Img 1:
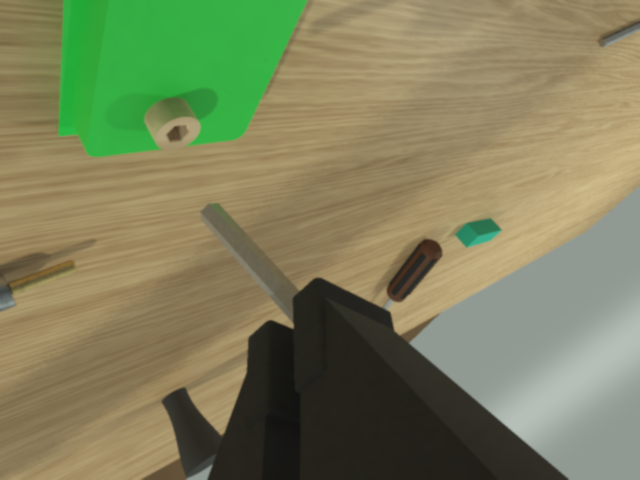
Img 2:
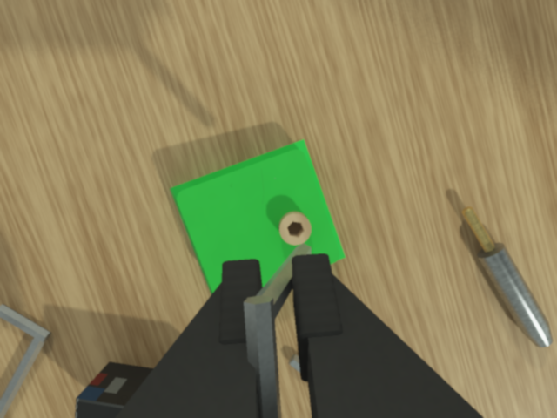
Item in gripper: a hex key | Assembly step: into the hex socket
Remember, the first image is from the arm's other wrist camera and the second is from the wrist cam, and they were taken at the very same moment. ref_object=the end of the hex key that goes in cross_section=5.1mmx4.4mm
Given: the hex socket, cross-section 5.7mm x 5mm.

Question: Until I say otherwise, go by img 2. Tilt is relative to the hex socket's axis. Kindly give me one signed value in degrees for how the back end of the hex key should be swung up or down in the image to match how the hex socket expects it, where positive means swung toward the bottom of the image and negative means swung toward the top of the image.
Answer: +1.7°
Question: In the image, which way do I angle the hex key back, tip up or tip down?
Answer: Tip up
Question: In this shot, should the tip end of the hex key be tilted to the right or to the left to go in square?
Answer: It should be tilted to the left.
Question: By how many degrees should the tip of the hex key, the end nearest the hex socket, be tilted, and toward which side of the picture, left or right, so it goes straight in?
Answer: 12.0° to the left
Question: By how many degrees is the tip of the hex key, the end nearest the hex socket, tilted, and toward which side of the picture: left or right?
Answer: 12.0° to the right
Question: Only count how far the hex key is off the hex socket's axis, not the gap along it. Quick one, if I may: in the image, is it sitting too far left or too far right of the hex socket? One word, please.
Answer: right
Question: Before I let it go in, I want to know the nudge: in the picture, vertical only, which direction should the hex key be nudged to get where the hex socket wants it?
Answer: Up
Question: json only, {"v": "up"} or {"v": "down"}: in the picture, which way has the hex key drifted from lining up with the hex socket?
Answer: {"v": "down"}
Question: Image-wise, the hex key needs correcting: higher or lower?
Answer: Higher
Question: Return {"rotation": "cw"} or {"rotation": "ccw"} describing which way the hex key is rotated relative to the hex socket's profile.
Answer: {"rotation": "cw"}
